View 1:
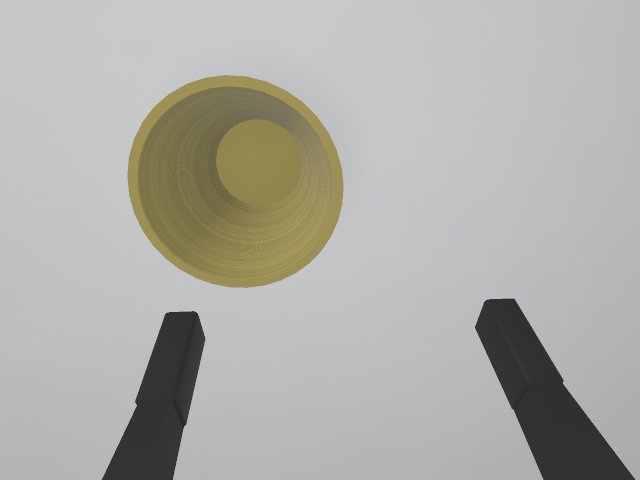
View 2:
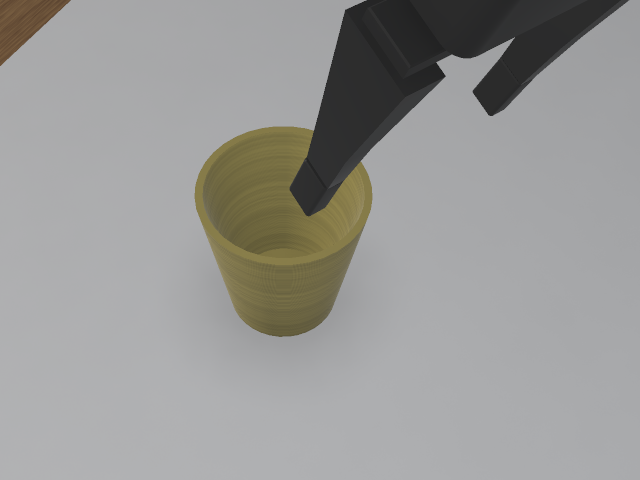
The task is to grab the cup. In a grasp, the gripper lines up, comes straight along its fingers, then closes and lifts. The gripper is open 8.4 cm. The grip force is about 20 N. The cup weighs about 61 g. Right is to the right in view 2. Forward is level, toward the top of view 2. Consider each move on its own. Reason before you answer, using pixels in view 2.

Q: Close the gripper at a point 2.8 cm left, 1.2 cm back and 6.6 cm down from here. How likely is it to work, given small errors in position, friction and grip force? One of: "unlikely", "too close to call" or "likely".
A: Open fingertips: (247, 306) and (396, 220)
Their height above the table: 5.5 cm
Way in: clear.
The fingers overlap it by 3.0 cm from their tips.
They meet a corner or a slope.
That's too steep for friction to hold.
Answer: unlikely

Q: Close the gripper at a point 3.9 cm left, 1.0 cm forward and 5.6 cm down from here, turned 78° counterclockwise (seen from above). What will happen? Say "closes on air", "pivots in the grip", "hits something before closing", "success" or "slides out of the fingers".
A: Open fingertips: (268, 146) and (341, 280)
Their height above the table: 6.5 cm
Way in: clear.
The fingers overlap it by 2.0 cm from their tips.
Width at the pads: 7.4 cm
Once gripped, the pads press on it about 20° from head-on.
Weight: about 61 g
Center of mass: (283, 248)
The pads can hold that.
Answer: success
